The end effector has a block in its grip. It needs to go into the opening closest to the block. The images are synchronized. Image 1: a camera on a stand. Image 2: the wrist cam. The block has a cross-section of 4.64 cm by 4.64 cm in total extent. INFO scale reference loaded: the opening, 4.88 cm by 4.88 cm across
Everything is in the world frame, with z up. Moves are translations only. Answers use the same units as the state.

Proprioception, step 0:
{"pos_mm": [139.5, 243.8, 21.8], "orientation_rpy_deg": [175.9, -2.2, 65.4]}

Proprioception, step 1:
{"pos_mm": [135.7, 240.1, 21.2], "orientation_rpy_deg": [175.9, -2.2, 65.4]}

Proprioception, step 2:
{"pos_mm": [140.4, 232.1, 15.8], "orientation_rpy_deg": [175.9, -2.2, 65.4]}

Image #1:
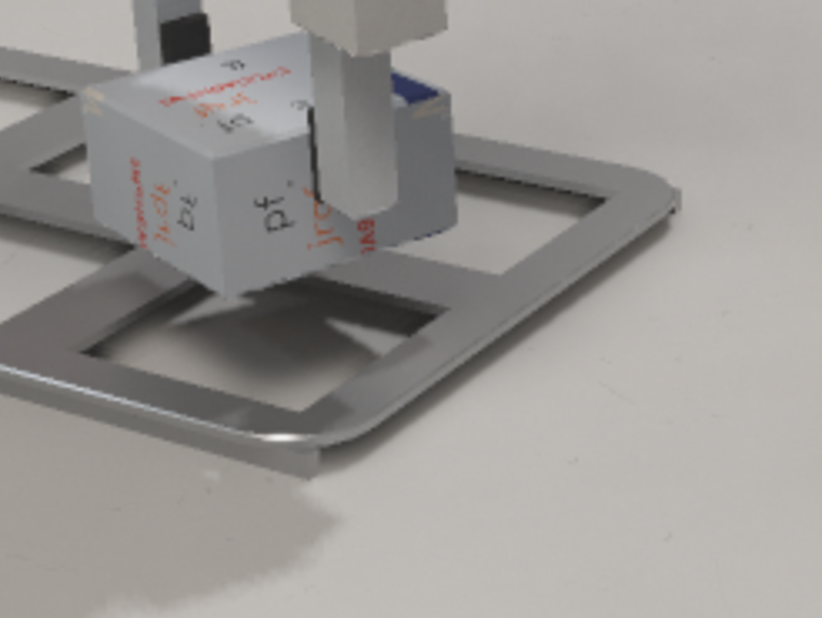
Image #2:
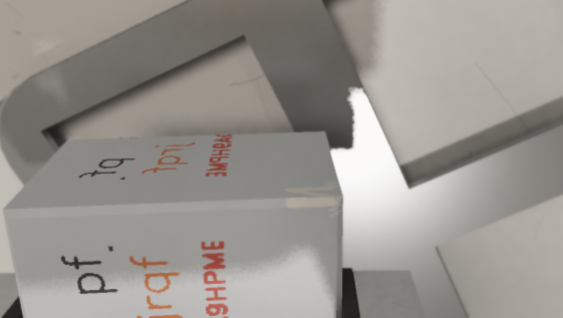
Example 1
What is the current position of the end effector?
[140.4, 232.1, 15.8]

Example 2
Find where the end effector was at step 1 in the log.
[135.7, 240.1, 21.2]

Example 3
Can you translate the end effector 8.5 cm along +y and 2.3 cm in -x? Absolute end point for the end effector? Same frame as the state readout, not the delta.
[117.4, 317.1, 15.8]
